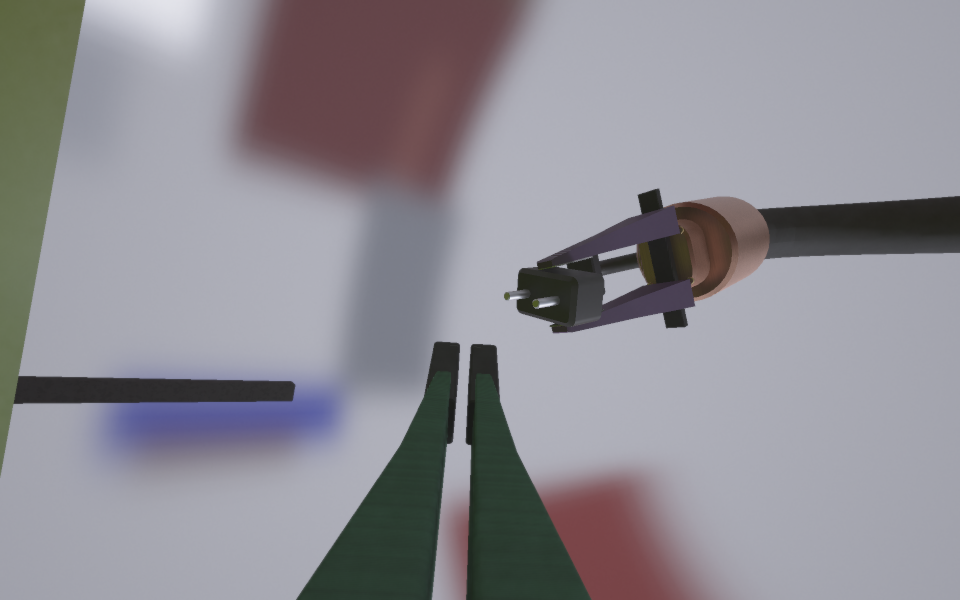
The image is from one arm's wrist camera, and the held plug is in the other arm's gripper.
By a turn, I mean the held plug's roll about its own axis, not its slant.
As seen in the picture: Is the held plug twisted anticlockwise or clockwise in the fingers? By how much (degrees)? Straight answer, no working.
clockwise, 17 deg

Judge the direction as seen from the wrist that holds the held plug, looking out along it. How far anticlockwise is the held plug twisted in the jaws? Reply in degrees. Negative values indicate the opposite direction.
17

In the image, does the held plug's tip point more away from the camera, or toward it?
toward

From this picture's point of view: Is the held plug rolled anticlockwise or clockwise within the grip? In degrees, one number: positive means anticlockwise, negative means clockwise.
-17

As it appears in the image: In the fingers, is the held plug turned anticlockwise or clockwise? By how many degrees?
clockwise, 17 deg
